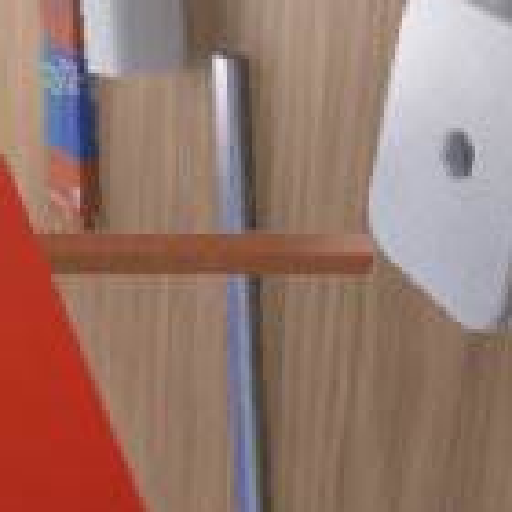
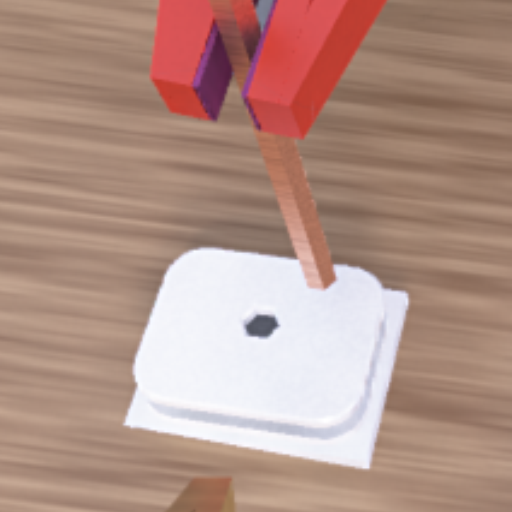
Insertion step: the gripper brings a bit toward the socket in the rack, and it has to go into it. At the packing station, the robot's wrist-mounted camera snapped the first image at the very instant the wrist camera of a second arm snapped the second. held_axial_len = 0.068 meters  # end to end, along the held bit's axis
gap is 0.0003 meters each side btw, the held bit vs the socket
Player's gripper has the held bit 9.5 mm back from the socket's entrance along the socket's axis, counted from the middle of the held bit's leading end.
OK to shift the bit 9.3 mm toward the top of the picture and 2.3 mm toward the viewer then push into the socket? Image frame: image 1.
No. Tilt the bit's back end 2.9 degrees toward the bottom of the picture, pivoting on its tip. Twist it 4.8 degrees anticlockwise, as seen from its back end. Then make that move, and push it straight in.
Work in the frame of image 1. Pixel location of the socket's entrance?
[456, 155]
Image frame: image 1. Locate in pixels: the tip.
[365, 253]
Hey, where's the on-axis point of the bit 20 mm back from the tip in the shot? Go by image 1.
[177, 253]
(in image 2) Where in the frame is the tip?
[321, 278]
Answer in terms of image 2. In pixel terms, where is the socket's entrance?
[260, 321]
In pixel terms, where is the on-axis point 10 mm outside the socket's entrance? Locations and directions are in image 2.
[247, 281]
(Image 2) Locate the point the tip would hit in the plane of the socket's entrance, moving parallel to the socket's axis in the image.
[330, 316]
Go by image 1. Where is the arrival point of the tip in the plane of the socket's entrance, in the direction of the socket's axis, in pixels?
[452, 248]
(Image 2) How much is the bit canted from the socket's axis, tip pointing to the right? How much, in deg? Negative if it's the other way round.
+2.9
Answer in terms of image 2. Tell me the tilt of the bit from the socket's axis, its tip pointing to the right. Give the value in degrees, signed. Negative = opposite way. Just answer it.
+2.9
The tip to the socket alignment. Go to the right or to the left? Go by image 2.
Left
